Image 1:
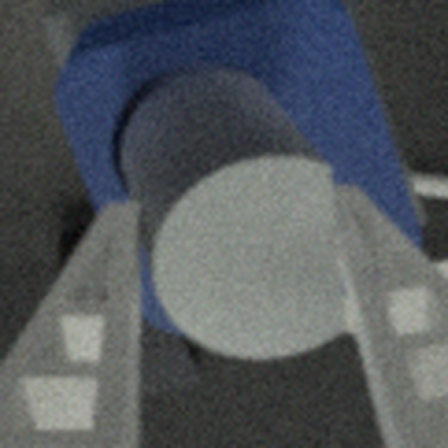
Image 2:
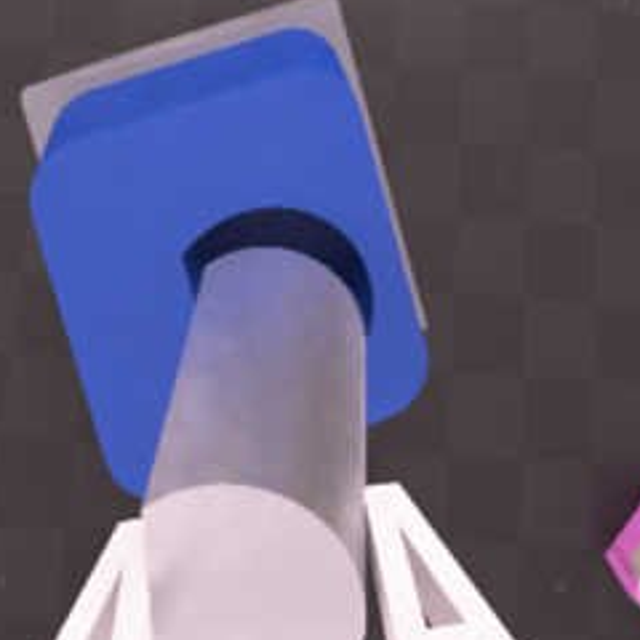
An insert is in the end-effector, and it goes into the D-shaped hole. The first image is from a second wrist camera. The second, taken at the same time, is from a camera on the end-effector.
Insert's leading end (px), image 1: (213, 154)
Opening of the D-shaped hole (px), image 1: (210, 151)
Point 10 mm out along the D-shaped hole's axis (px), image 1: (210, 173)
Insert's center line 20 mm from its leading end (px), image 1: (234, 193)
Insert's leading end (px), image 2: (266, 341)
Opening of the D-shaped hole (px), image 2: (268, 312)
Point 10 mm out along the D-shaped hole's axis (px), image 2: (272, 348)
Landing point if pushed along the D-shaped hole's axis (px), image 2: (264, 323)
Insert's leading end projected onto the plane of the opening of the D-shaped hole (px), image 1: (213, 143)

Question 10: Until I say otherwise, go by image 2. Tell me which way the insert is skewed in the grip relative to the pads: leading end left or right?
Right

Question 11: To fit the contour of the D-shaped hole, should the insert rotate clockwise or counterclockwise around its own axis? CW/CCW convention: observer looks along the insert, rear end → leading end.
Counterclockwise

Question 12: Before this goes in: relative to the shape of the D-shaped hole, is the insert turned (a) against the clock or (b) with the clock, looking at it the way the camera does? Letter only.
b

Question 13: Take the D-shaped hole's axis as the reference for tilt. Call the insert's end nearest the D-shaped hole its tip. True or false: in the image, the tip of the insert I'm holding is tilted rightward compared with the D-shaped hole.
True

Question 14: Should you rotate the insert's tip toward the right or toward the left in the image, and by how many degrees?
Toward the left, 10°

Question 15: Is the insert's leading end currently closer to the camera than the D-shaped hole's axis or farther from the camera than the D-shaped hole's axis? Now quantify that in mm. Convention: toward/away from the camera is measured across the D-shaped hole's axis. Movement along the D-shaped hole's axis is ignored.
2 mm farther

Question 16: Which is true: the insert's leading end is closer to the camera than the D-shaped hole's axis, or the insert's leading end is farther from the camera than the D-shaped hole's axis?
Farther

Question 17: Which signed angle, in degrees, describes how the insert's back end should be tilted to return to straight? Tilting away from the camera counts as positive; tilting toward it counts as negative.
-2°

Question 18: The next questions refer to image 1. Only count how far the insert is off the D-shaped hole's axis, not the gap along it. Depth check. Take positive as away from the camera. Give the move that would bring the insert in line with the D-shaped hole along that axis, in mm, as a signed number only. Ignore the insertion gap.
+2

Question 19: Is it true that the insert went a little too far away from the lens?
No
